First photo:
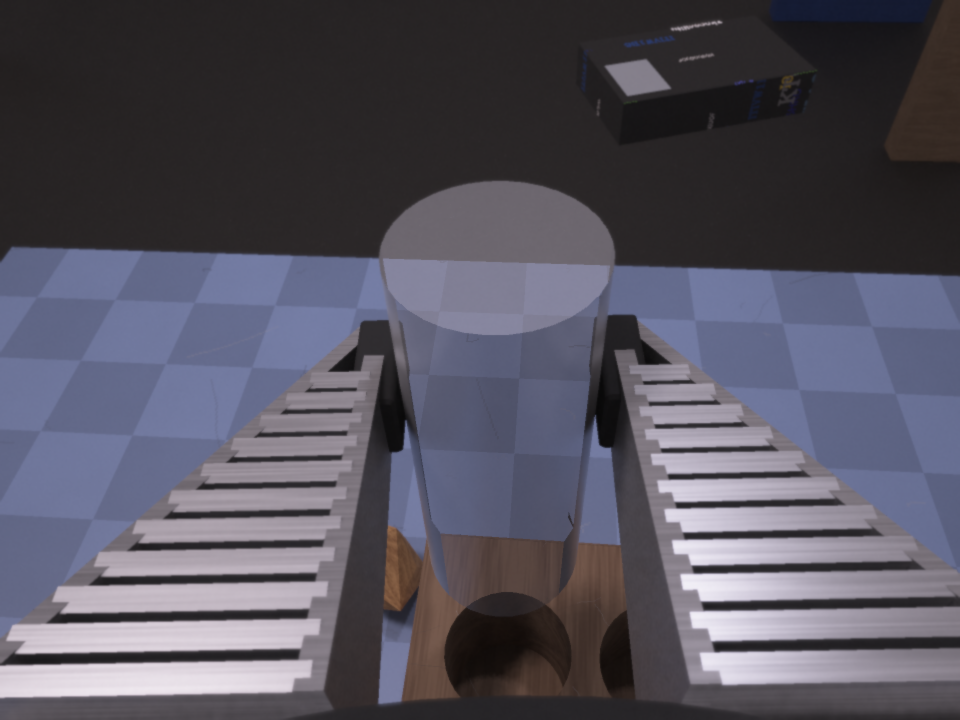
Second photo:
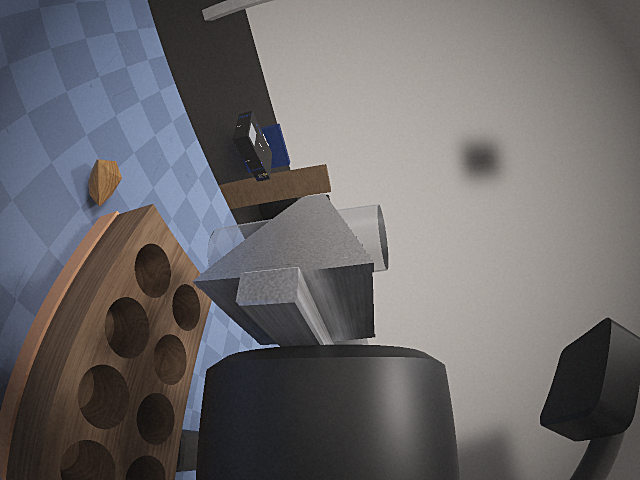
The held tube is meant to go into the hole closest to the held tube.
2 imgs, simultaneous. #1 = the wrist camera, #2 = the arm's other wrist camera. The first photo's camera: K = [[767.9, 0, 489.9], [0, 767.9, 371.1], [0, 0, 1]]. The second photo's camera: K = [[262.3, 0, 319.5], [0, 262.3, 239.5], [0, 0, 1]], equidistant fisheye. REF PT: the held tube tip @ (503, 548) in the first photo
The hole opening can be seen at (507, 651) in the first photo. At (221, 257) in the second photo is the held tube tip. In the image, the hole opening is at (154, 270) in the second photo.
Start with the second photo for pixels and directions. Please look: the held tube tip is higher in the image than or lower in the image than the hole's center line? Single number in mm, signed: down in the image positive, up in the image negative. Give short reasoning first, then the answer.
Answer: Tip at (221, 257), hole at (154, 270)
Gap along the axis ≈ 43.6 mm
Pushed straight in, it lands at (155, 265)
Its miss has a component of 4.6 px up in the image
Scale that way ≈ 1.88 px/mm
Offset = 4.6 / 1.88 = 2.4 mm
So: -2.4

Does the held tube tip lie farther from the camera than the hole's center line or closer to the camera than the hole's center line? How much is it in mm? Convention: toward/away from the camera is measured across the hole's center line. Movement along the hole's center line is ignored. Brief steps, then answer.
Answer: The second photo: tip at (221, 257), hole at (154, 270)
The first photo: tip at (503, 548), hole at (507, 651)
Let g be the gap along the axis, d the offset away from the second photo's camera, and s the offset downward in the second photo
s ≈ -2.4 mm
In the second photo it looks 32.0 mm out along the axis: 0.71 g + 0.7 d + 0.01 s = 32.0
In the first photo it looks -0.5 mm across the axis (right is positive): 0.76 d + 0.64 s = -0.5
Solving: g = 43.8 mm, d = 1.4 mm
So: farther, 1.4 mm

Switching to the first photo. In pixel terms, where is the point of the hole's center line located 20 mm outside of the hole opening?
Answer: (507, 615)

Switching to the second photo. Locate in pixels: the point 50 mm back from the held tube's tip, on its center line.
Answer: (329, 244)

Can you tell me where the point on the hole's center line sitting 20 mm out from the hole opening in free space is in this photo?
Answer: (181, 267)

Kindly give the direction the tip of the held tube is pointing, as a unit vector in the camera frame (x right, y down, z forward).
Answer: [-0.98, 0.13, 0.13]

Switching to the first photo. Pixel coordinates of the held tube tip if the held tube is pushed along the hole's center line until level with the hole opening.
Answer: (505, 640)

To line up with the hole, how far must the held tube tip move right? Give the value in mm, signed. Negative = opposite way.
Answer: 0.5
